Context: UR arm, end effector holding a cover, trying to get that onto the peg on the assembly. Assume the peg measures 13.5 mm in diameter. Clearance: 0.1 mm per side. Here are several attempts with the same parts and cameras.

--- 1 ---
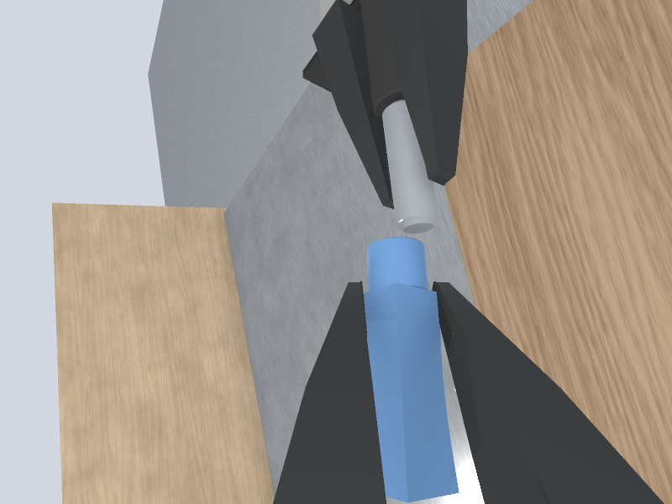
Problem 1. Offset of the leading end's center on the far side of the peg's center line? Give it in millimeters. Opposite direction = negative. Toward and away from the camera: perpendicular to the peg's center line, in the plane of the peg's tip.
+9.3

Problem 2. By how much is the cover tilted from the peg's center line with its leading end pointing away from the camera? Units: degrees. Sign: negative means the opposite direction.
+5

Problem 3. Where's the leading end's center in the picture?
(395, 247)

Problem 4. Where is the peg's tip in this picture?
(418, 228)

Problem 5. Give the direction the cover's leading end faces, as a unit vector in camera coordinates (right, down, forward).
[0.00, -0.93, 0.36]

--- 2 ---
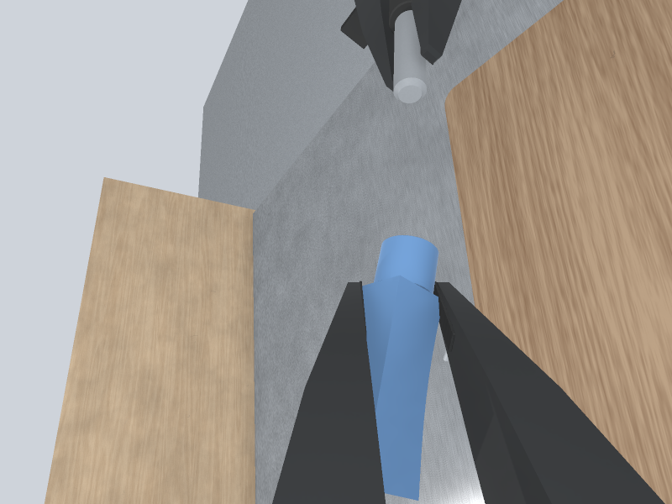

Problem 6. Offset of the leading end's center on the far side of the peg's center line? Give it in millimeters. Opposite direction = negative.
+2.2

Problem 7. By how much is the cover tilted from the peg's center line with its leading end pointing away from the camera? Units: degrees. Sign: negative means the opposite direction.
+4

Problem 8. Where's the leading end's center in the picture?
(409, 249)

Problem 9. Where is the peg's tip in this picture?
(410, 94)

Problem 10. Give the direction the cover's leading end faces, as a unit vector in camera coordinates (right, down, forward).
[0.24, -0.87, 0.44]

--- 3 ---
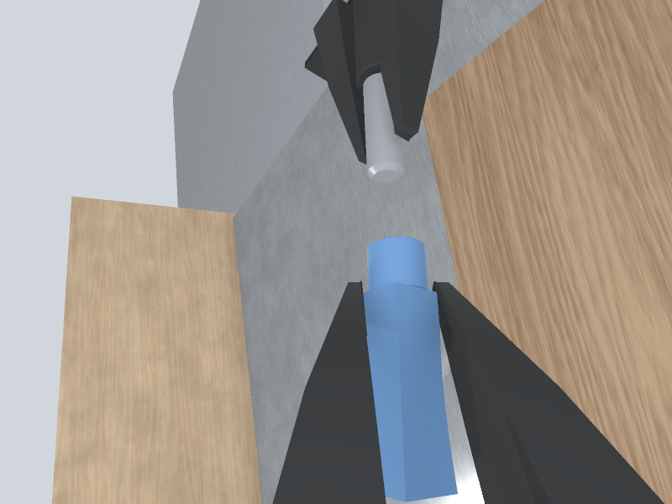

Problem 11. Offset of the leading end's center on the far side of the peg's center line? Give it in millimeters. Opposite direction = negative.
-0.8

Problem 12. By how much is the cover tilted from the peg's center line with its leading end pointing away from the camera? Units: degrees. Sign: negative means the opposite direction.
+2

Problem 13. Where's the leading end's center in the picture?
(396, 247)

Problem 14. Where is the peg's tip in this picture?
(385, 176)

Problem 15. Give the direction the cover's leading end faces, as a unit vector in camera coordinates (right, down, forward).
[0.01, -0.93, 0.38]

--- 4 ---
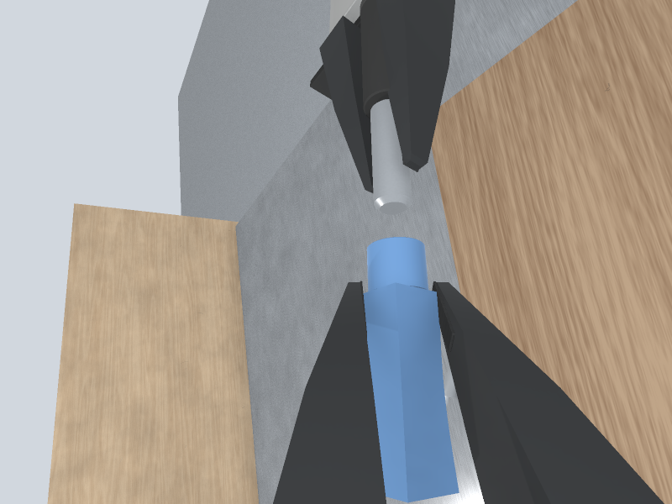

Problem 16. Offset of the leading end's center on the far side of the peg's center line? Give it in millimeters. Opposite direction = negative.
0.0

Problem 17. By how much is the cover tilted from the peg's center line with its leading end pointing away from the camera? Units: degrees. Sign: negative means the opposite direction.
0

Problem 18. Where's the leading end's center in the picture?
(395, 247)

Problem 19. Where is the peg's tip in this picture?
(393, 208)

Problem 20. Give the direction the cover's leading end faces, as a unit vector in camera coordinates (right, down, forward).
[0.00, -0.93, 0.36]

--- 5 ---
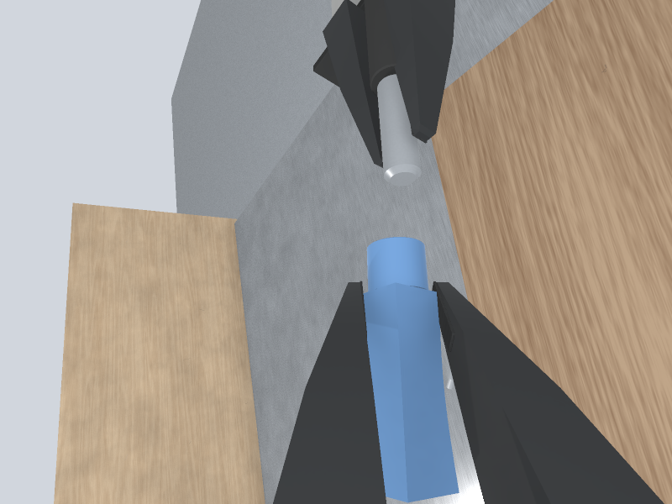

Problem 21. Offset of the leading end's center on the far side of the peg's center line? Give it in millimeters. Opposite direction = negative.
0.0

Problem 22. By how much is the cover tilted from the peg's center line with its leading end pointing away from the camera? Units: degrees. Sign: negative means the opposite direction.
0

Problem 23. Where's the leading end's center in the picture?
(395, 247)

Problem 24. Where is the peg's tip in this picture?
(403, 179)

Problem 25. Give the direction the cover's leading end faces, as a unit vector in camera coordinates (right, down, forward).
[0.00, -0.93, 0.36]

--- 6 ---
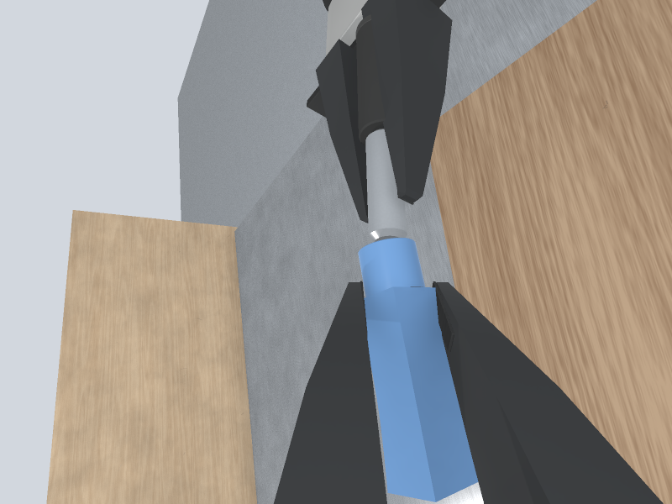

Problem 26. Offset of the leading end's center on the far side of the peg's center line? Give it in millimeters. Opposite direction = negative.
-4.4

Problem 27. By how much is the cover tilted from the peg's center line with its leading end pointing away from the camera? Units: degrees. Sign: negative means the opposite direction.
-4

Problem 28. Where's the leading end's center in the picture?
(386, 247)

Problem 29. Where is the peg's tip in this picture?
(388, 241)

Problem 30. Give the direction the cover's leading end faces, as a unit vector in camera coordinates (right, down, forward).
[-0.15, -0.94, 0.31]

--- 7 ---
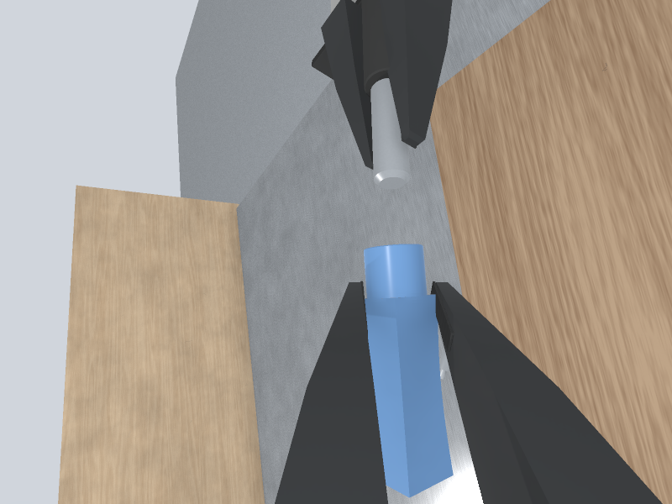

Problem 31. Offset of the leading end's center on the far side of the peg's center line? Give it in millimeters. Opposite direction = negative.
-8.2

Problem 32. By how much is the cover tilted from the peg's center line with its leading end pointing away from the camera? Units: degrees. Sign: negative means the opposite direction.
-14

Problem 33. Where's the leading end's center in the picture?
(392, 247)

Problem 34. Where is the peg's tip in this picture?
(392, 183)

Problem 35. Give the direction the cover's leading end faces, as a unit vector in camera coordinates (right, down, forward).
[-0.06, -0.99, 0.10]

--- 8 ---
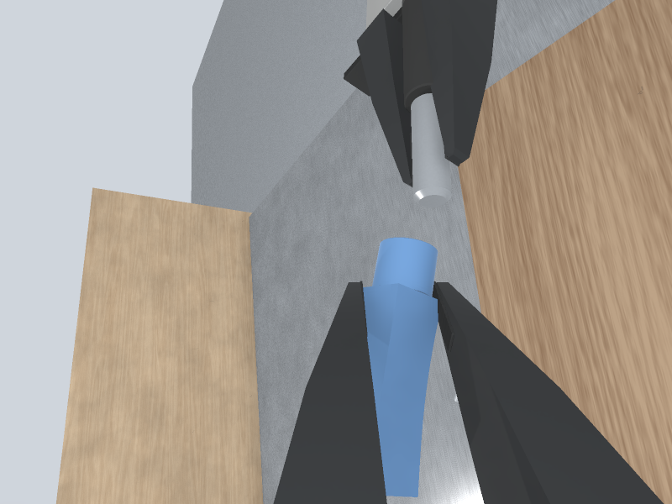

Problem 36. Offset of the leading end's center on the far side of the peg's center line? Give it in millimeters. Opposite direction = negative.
-3.6

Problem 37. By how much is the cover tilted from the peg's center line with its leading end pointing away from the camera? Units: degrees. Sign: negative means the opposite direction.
0

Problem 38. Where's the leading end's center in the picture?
(408, 248)

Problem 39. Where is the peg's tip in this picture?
(432, 201)

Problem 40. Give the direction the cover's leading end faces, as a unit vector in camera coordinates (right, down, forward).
[0.21, -0.93, 0.31]
